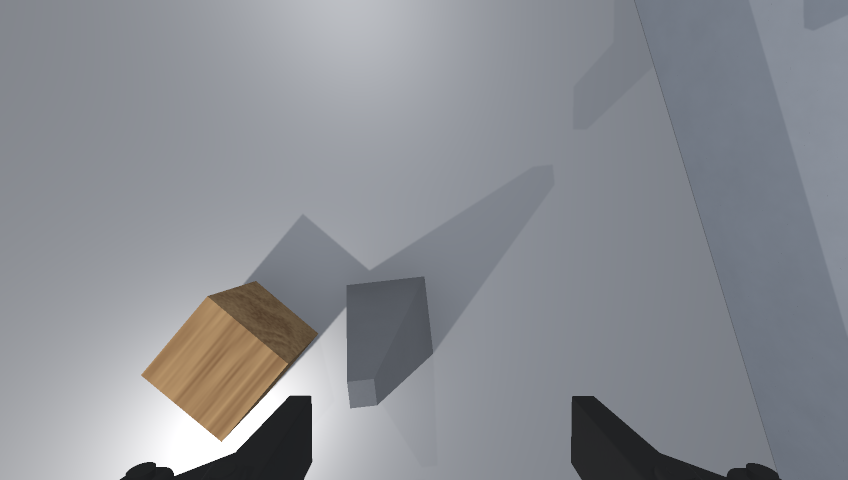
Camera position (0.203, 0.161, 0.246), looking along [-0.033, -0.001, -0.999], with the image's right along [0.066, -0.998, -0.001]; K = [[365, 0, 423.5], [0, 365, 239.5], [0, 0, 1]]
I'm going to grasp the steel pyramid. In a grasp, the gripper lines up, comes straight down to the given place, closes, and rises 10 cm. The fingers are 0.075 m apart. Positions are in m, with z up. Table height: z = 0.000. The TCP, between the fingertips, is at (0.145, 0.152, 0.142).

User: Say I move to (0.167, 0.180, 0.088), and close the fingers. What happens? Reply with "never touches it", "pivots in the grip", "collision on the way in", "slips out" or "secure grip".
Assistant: never touches it

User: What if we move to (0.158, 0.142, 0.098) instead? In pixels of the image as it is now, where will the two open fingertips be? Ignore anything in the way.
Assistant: (370, 341) and (554, 341)

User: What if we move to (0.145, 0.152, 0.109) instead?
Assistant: (338, 381) and (536, 382)

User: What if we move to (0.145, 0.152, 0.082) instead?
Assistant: (352, 356) and (517, 356)

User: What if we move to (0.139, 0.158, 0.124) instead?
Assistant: (308, 416) and (530, 416)

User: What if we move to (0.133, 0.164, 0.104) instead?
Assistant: (310, 404) and (500, 404)

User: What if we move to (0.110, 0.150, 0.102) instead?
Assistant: (342, 460) and (527, 460)
